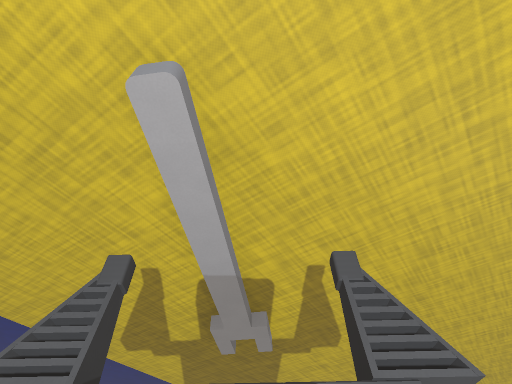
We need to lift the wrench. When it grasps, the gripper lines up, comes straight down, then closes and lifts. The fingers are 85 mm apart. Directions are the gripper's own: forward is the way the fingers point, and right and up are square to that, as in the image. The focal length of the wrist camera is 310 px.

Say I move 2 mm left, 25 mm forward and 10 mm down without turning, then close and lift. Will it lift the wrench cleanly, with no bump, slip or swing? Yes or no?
Yes

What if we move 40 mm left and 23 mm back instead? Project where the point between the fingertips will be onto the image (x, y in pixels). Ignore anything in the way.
[124, 309]

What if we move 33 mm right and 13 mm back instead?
[313, 284]

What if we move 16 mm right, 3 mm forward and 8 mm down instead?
[268, 263]

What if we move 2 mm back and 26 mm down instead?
[235, 295]
